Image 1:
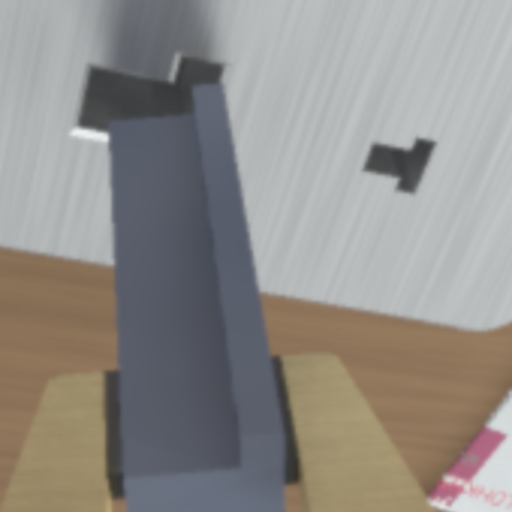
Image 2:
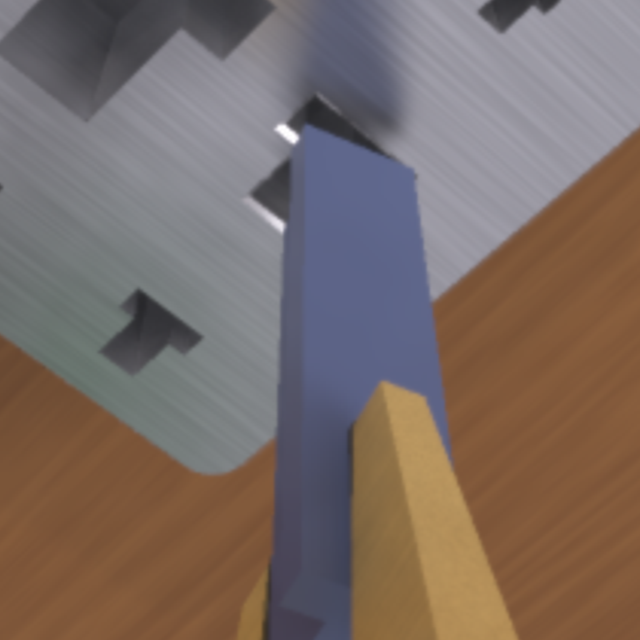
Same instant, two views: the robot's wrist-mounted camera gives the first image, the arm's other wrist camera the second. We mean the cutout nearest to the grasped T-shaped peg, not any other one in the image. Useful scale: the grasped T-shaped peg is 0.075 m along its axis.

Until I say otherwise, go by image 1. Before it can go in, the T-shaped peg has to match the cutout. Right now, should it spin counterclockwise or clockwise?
clockwise

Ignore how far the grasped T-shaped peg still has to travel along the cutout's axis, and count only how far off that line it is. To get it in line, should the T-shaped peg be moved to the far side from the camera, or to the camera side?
To the camera side, 1 mm.

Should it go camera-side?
Yes.

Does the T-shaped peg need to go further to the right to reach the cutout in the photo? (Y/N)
N

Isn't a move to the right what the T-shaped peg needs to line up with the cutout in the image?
No
